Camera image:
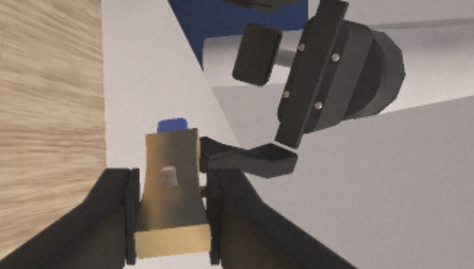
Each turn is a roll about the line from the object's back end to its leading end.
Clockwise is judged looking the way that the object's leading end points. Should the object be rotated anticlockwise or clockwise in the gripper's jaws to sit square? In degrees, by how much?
Clockwise, 8 degrees
